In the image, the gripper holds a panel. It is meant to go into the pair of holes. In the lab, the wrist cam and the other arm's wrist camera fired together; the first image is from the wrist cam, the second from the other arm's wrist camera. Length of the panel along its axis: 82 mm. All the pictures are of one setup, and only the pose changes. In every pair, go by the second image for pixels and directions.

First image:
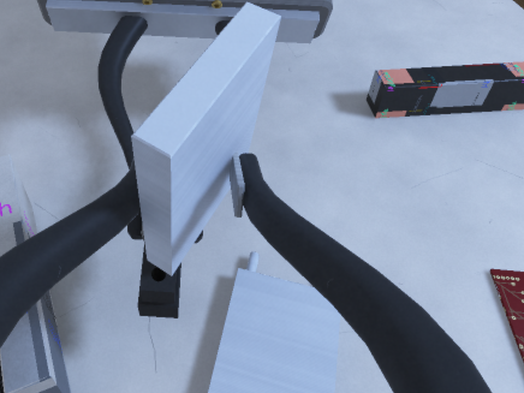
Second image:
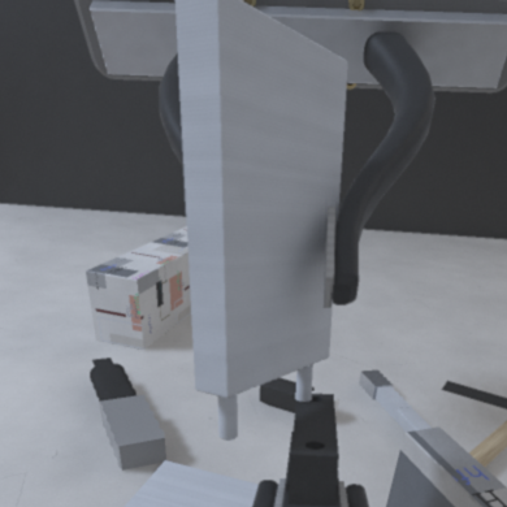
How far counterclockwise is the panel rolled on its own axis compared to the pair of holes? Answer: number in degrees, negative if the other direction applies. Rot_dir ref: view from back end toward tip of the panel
-30
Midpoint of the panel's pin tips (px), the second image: (269, 417)
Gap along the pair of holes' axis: 0.2 mm

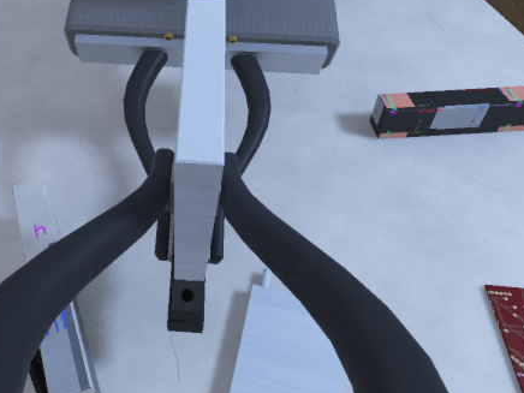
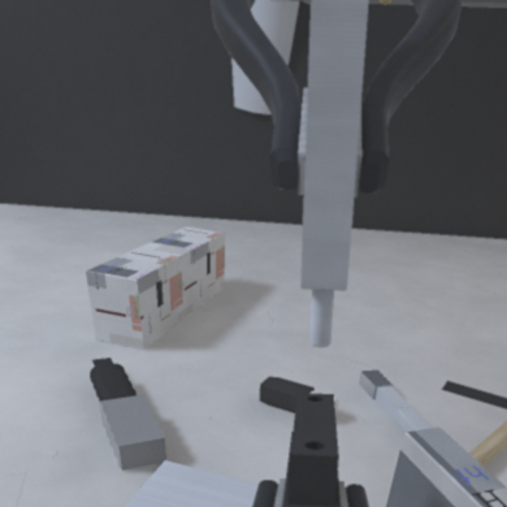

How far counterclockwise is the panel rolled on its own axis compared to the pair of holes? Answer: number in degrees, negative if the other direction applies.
0
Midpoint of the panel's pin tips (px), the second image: (320, 330)
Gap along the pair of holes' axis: 23.7 mm

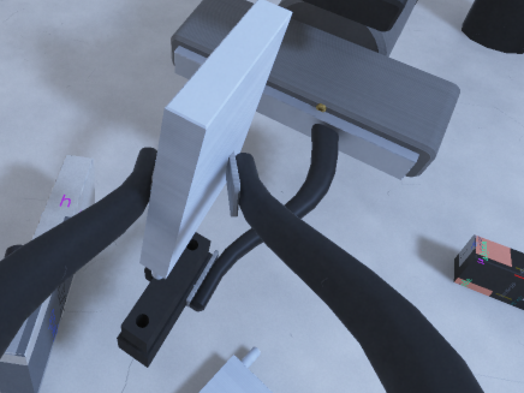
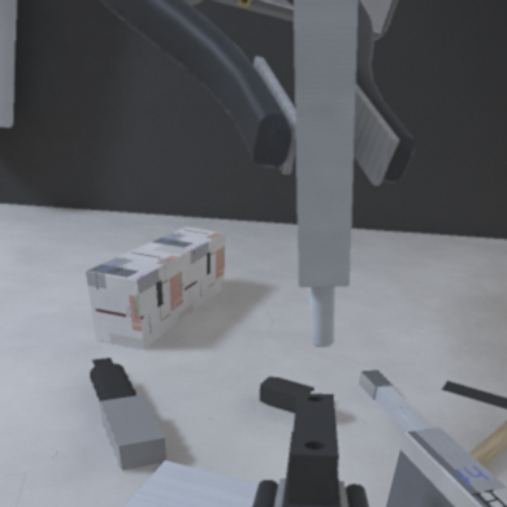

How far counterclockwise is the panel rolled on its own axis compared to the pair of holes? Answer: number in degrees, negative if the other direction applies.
+2
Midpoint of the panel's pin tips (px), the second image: (319, 322)
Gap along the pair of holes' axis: 26.9 mm

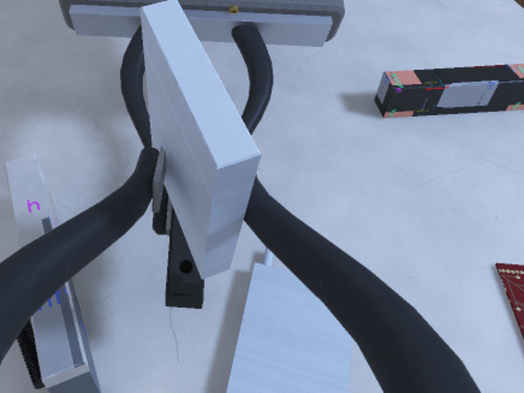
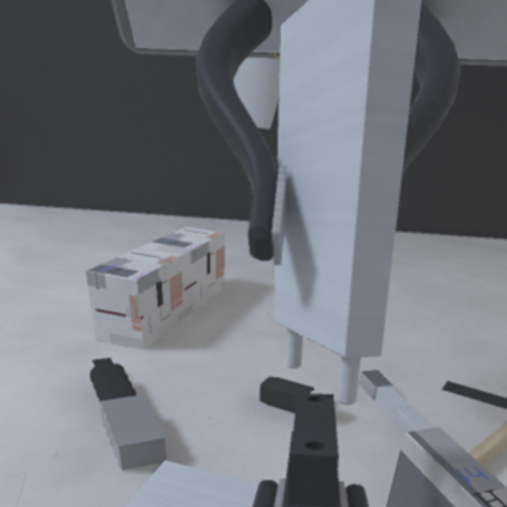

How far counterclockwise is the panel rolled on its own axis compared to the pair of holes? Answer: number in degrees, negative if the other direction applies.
+24
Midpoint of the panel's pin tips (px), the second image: (317, 383)
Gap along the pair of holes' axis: 8.7 mm

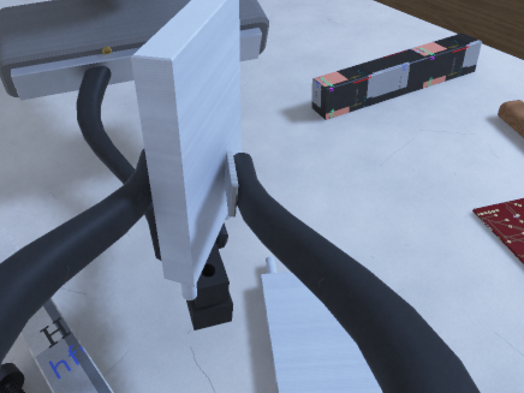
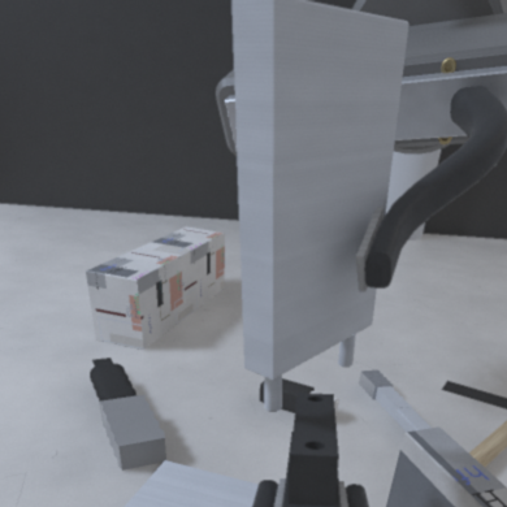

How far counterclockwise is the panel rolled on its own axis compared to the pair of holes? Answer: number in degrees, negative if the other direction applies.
-35
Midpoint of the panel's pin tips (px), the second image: (312, 385)
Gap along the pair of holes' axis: 5.1 mm

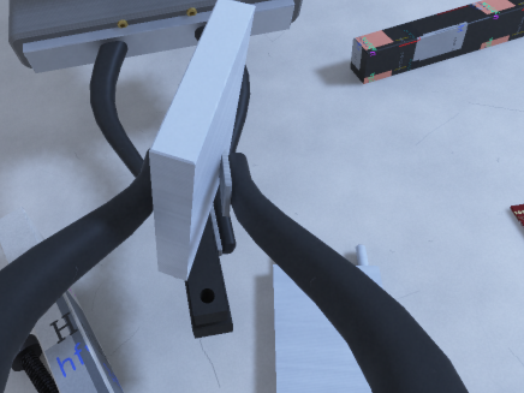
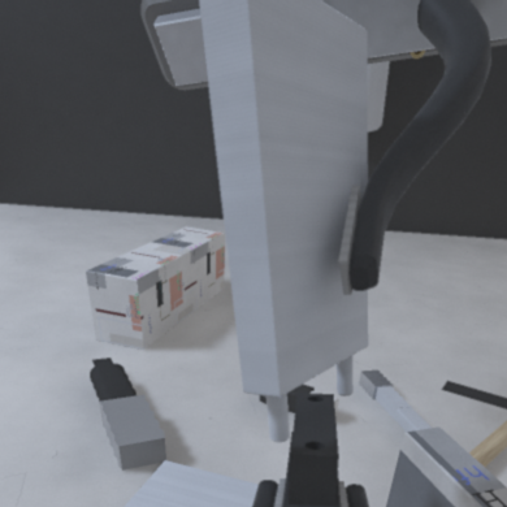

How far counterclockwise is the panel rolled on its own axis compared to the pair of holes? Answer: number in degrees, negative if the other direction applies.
-28
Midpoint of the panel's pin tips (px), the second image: (316, 414)
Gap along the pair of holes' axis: 3.6 mm
